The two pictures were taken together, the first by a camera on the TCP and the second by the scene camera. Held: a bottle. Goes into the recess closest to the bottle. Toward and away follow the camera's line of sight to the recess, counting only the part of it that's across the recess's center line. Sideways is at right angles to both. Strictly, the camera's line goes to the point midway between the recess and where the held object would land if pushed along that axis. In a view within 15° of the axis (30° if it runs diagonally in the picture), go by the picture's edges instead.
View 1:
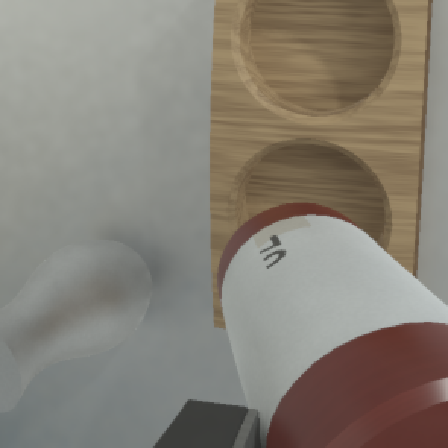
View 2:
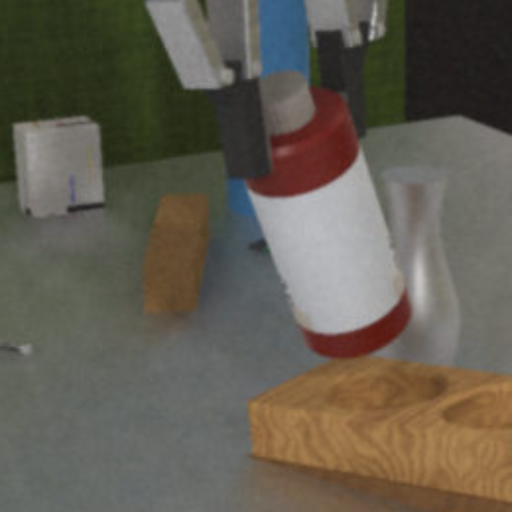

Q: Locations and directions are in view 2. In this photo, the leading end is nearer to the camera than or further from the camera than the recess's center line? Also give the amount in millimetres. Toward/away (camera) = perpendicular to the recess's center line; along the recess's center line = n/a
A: further, 4.0 mm
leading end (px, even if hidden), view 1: (296,276)
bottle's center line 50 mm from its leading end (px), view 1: (356,372)
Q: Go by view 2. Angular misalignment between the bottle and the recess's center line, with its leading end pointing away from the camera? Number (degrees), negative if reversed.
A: +19.5
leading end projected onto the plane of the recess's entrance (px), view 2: (364,386)
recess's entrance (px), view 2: (383,388)
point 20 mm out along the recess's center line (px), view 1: (295,243)
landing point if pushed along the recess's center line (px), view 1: (311,245)
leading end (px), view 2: (359,326)
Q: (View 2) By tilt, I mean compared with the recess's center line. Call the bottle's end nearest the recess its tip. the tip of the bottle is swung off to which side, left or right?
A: right
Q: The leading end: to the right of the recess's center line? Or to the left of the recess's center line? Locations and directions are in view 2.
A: left
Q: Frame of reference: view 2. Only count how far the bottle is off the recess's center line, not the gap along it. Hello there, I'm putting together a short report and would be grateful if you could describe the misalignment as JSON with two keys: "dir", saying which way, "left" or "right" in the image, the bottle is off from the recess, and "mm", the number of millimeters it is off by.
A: {"dir": "left", "mm": 6.9}
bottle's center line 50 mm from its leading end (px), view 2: (320,214)
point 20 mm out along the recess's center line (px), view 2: (379,335)
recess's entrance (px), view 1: (307,220)
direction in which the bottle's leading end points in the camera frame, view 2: [0.27, 0.74, 0.62]
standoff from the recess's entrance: 23.1 mm
